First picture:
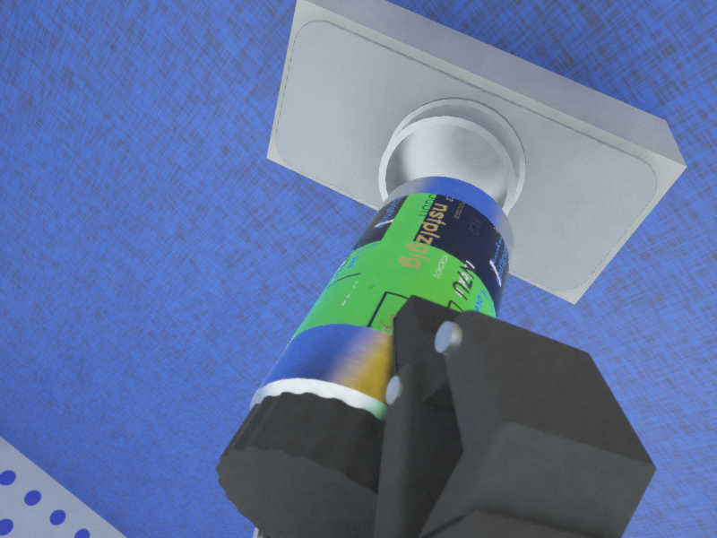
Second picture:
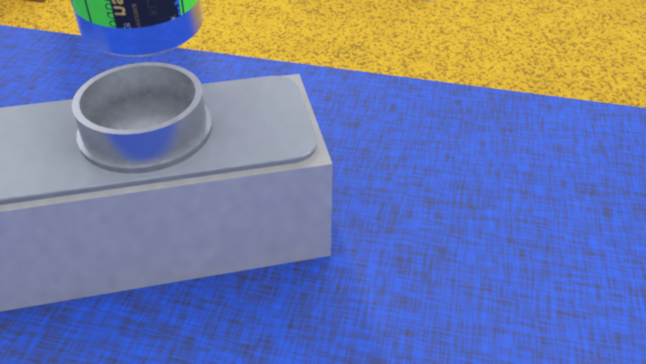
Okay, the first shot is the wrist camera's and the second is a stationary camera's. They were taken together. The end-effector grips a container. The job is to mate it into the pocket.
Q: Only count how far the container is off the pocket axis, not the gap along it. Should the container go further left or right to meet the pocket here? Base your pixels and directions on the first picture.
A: left
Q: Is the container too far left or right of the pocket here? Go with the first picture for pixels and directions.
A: right
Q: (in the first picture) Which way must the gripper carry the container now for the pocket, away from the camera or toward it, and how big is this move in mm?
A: Toward the camera, 1.1 mm.
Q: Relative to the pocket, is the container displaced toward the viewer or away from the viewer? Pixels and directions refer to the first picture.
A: Away from the viewer
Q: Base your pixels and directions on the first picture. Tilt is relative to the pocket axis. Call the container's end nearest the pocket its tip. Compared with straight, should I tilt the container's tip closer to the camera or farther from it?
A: Farther from the camera.
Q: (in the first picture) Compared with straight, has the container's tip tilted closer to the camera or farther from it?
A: Closer to the camera.
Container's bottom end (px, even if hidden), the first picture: (443, 236)
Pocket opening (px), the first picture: (444, 185)
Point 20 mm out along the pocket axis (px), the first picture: (431, 208)
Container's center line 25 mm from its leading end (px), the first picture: (422, 283)
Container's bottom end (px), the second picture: (143, 24)
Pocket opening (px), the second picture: (138, 95)
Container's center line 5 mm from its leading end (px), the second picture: (140, 12)
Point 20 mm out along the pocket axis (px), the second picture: (128, 51)
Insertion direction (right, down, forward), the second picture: [0.00, 0.75, 0.67]
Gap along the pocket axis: 31.1 mm
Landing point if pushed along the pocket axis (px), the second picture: (157, 94)
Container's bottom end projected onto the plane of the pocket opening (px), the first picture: (461, 197)
